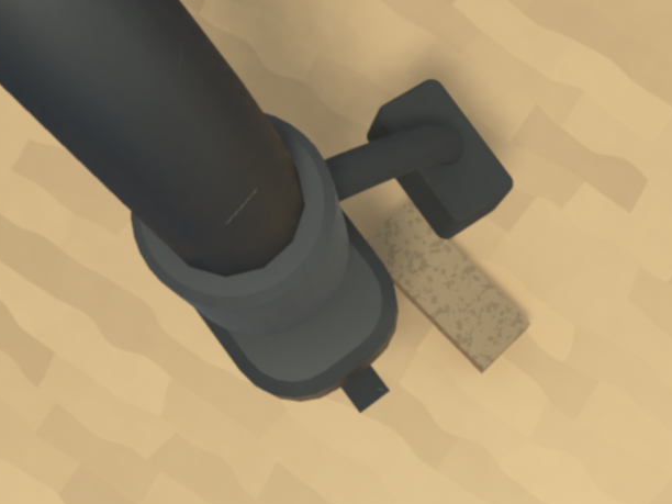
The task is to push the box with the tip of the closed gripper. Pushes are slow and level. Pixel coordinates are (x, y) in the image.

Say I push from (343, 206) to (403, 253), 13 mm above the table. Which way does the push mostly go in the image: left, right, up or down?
right

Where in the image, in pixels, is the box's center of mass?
(444, 287)

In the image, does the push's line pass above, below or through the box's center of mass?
Through it

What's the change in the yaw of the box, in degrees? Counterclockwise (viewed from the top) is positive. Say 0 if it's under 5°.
0
